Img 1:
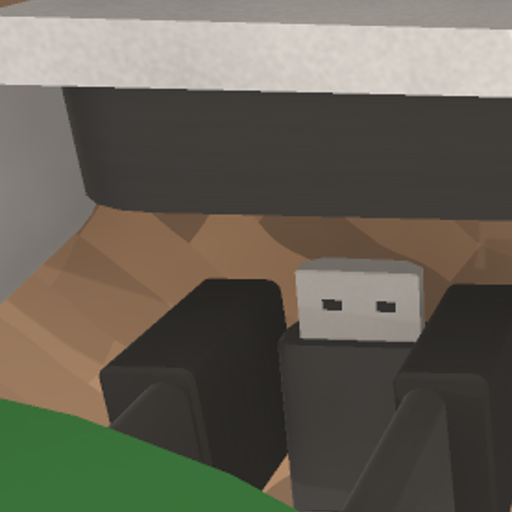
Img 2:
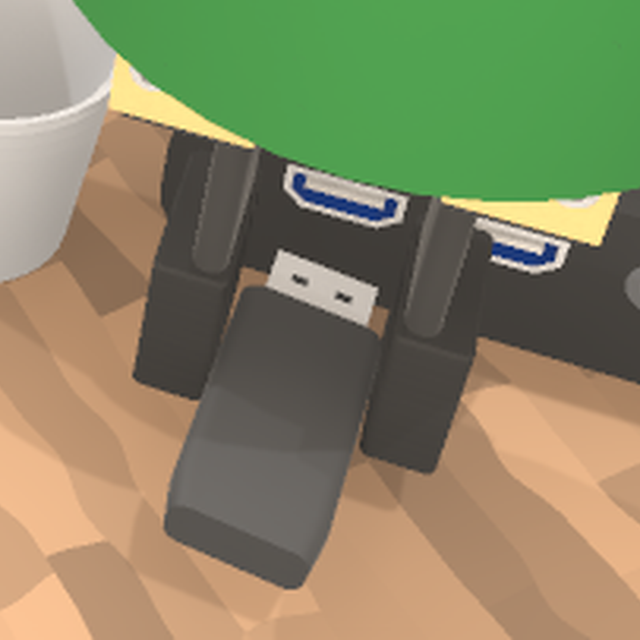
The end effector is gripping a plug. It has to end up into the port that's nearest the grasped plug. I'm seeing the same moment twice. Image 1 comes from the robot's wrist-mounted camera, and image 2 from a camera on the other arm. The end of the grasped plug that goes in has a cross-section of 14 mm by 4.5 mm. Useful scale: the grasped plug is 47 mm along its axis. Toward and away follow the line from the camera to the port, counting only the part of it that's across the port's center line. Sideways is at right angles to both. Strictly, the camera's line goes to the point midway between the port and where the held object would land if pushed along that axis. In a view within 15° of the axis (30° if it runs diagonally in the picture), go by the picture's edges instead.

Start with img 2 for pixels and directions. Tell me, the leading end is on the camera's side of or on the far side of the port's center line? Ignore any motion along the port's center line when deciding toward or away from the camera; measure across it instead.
far side
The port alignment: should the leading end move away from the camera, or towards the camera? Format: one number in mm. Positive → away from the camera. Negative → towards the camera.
-4.0
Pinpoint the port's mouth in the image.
(343, 198)
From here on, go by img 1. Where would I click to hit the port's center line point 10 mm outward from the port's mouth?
(346, 262)
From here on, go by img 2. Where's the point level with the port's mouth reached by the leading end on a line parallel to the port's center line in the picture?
(339, 218)
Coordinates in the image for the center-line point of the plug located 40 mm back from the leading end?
(250, 501)
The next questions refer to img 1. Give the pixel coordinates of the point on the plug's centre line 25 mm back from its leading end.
(372, 445)
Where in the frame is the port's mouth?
(336, 179)
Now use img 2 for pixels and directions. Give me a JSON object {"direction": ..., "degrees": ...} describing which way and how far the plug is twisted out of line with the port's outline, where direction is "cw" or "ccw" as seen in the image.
{"direction": "cw", "degrees": 4}
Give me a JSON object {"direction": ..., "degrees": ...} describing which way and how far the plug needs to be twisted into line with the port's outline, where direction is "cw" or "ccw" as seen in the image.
{"direction": "ccw", "degrees": 4}
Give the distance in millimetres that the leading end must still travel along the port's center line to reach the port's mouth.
12.0 mm
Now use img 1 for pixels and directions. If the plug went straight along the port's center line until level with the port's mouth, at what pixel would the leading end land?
(350, 168)
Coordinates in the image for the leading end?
(361, 265)
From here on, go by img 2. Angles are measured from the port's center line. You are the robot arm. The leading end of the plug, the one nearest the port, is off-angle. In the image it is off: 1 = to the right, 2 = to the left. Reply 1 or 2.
1
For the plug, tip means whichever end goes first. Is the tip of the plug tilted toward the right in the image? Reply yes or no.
yes
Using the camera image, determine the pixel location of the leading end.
(324, 278)
